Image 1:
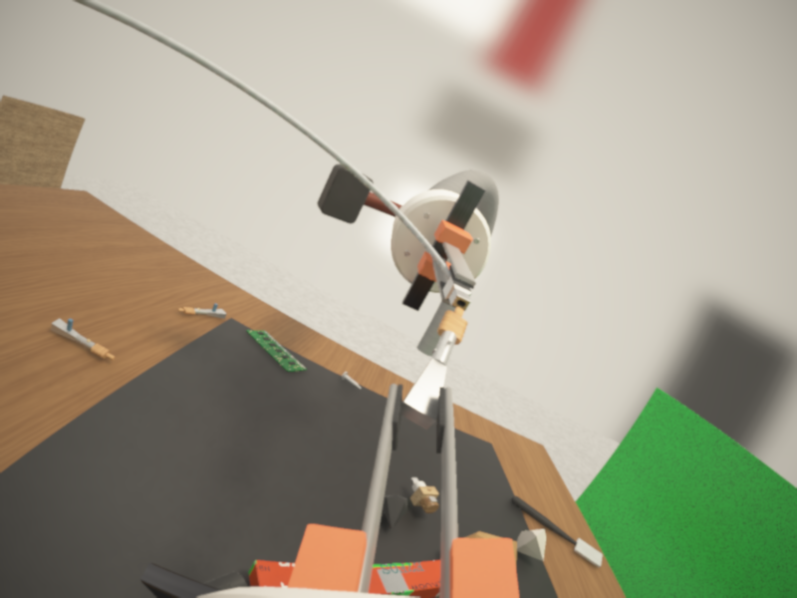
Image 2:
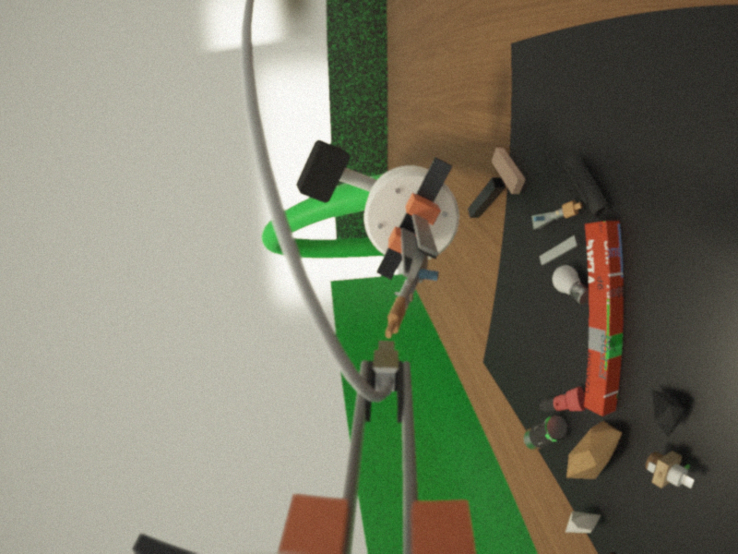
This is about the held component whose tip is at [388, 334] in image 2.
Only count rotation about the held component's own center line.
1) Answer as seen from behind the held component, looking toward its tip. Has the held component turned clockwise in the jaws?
Yes

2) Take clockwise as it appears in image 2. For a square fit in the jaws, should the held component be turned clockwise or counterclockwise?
Clockwise

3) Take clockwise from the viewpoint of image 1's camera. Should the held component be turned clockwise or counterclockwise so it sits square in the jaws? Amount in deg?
25° counterclockwise

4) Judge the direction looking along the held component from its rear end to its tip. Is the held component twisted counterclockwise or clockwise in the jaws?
Clockwise
